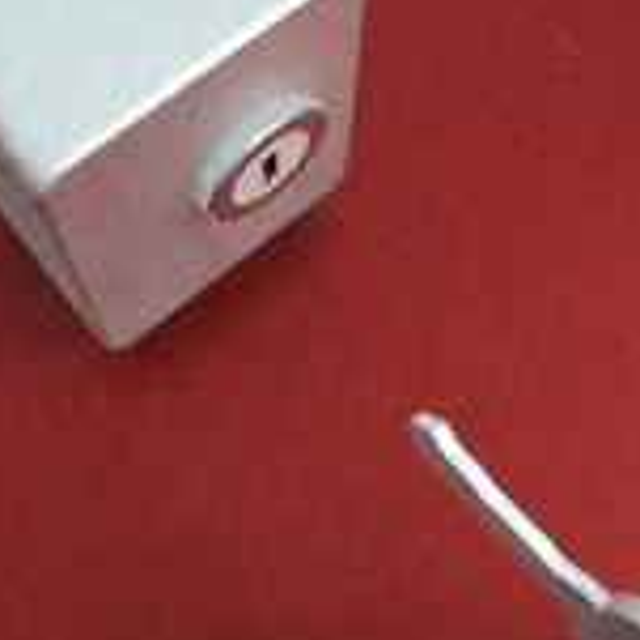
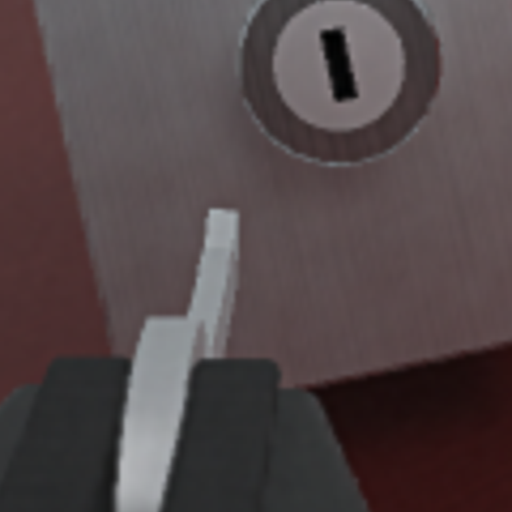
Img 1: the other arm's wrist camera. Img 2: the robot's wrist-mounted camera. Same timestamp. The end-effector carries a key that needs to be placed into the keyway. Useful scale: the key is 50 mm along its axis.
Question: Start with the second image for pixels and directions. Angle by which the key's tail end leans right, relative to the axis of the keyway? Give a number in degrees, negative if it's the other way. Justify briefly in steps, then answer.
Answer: Tip at (225, 232)
20 mm back along its center line: (200, 346)
If it were straight, that would be at (198, 346)
The difference has a component of 2.3 px right
At about 14.6 px/mm, that's 2.3 / 14.6 = 0.2 mm
Its tail end leans asin(0.2 / 20) = 1° that way, so its tip points left
So: 1
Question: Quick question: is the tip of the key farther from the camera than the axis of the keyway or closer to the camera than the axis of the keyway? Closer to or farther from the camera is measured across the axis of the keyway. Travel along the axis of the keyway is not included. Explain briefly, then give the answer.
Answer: The second image: tip at (225, 232), keyway at (338, 64)
The first image: tip at (414, 419), keyway at (270, 168)
Let g be the gap along the axis, d the offset away from the second image's camera, and s the offset to the right in the second image
s ≈ -7.2 mm
In the second image it looks 13.6 mm out along the axis: 0.29 g + 0.96 d + 0.06 s = 13.6
In the first image it looks 33.4 mm out along the axis: 0.94 g + 0.27 d + 0.22 s = 33.4
Solving: g = 36.2 mm, d = 3.7 mm
So: farther
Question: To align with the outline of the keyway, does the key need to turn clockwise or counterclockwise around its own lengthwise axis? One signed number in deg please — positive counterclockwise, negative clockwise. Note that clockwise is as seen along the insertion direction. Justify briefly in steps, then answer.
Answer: Across its tip, its midline runs from (212, 232) to (239, 232)
Matched to the keyway, that would run from (212, 235) to (238, 229)
So it's rolled about 13° clockwise
So: 13
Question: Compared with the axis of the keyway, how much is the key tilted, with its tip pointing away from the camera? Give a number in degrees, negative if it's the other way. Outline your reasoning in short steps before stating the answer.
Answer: Tip at (225, 232)
20 mm back along its center line: (200, 346)
If it were straight, that would be at (198, 346)
The difference has a component of 1.2 px closer to the camera
At about 14.63 px/mm, that's 1.2 / 14.63 = 0.1 mm
Its tail end leans asin(0.1 / 20) = 0° that way
So: 0
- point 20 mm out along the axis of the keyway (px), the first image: (374, 279)
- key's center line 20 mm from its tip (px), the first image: (529, 540)
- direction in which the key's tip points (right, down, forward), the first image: [-0.65, -0.67, 0.37]
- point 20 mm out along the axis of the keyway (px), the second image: (331, 133)
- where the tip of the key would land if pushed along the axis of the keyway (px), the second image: (260, 88)
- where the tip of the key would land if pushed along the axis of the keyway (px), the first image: (222, 206)
